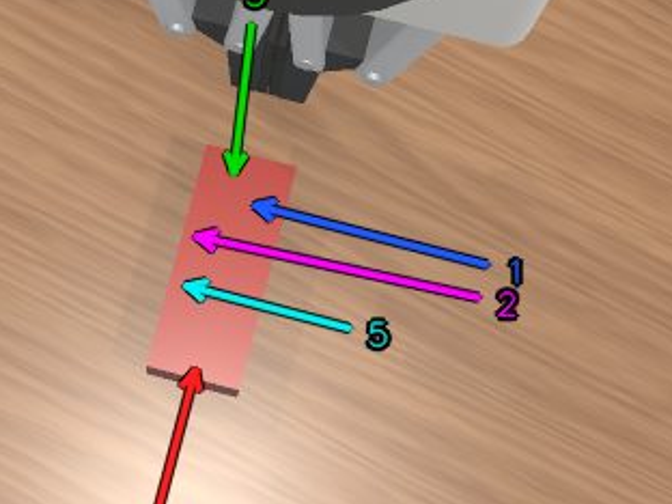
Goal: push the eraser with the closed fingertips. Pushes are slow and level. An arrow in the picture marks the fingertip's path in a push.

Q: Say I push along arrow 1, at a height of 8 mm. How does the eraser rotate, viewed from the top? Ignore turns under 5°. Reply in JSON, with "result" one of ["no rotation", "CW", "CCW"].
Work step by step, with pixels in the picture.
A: The push goes from (486, 264) to (255, 205).
In the picture, it goes mostly left.
The center of mass is at (221, 270).
The push's line passes above the center of mass.
Pushing left, above the center of mass, turns it counterclockwise.
Answer: {"result": "CCW"}
